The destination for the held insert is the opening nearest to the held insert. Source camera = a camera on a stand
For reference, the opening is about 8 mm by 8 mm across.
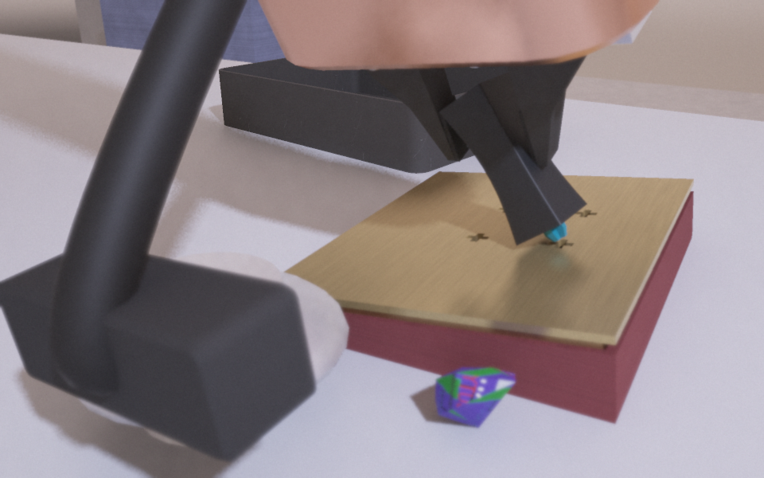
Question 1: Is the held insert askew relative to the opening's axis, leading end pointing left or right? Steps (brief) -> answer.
Leading end at [560, 238]
50 mm back along its center line: [482, 105]
If it were straight, that would be at [554, 83]
The difference has a component of 74.9 px left
At about 3.25 px/mm, that's 74.9 / 3.25 = 23.0 mm
Its rear end leans asin(23.0 / 50) = 27° that way, so its leading end points right
Answer: right
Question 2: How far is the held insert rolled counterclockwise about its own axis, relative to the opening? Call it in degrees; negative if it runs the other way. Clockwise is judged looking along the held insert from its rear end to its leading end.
-9
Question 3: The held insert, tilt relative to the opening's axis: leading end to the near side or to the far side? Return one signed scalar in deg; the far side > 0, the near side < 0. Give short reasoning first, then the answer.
If it were straight, the held insert would be seen about 69° from end-on
It's seen about 83° from end-on
Its rear end leans 83 - 69 = 14° to the far side, so its leading end points to the near side
Answer: -14
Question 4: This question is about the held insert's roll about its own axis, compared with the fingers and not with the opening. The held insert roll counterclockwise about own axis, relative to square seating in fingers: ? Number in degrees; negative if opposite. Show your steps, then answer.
Across its leading end, its midline runs from [554, 241] to [566, 235]
Square in the fingers, that would run from [554, 241] to [566, 235]
So it's rolled about 0°
Answer: 0
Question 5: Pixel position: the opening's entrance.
[560, 243]
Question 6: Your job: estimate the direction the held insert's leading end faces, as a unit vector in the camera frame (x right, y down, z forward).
[0.50, 0.87, -0.01]
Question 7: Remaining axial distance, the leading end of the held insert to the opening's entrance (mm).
2.4 mm
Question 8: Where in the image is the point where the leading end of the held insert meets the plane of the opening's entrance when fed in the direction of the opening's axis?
[560, 245]
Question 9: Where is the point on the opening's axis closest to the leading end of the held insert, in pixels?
[560, 236]
